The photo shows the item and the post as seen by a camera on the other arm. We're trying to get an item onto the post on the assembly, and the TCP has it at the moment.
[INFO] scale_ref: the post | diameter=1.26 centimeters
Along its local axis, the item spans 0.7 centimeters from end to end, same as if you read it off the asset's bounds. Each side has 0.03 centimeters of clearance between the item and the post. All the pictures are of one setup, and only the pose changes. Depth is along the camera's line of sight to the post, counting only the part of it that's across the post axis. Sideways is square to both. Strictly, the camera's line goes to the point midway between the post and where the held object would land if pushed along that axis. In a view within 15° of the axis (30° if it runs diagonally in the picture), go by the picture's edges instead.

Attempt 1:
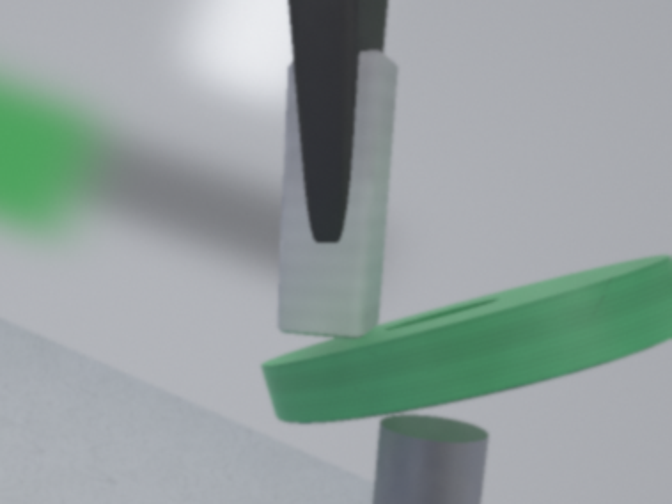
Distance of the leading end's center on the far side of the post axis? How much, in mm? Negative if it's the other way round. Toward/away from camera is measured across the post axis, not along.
-2.1

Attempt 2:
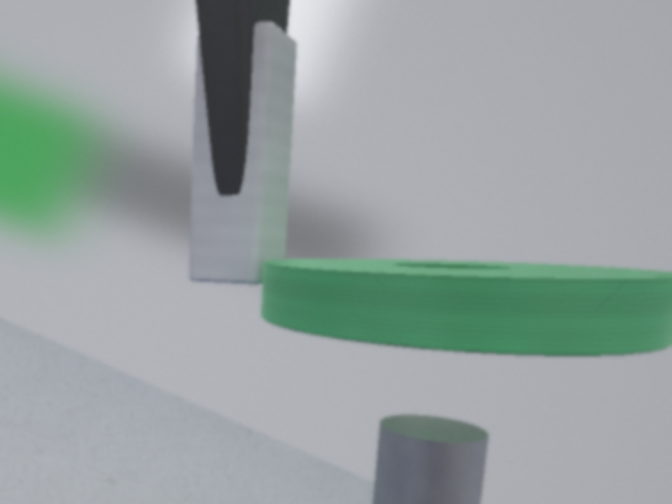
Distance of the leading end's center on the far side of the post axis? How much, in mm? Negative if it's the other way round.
0.0
